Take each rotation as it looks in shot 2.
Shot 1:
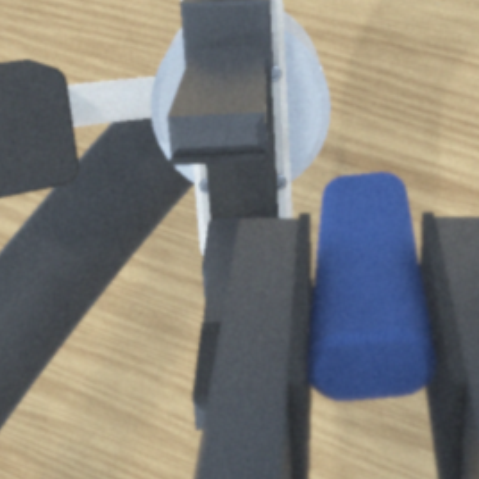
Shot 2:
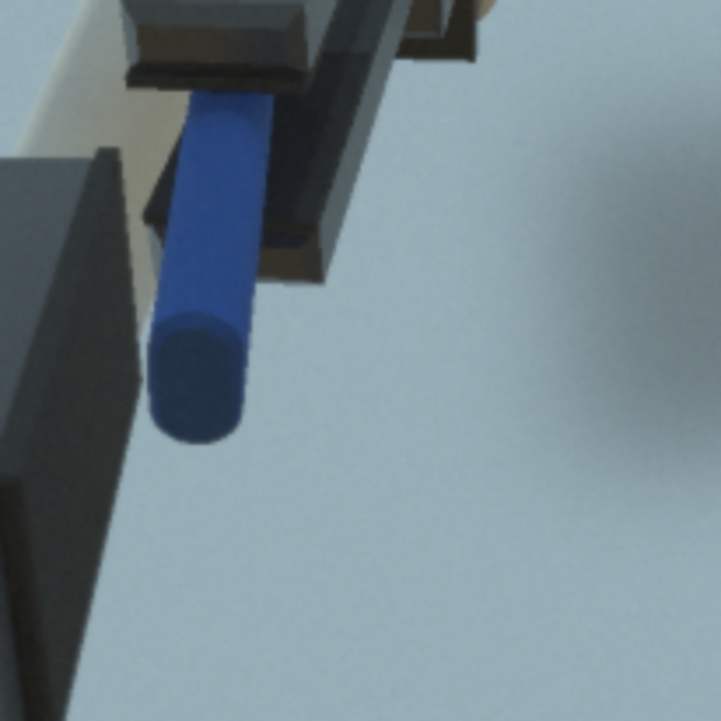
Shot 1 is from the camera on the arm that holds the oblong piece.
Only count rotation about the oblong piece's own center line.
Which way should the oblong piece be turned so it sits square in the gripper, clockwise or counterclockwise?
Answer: Counterclockwise
